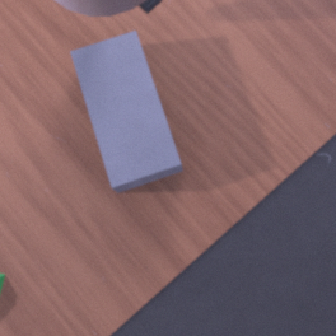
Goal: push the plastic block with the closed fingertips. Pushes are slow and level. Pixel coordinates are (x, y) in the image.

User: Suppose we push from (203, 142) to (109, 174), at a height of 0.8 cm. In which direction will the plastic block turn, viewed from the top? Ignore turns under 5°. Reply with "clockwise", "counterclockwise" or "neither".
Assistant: clockwise
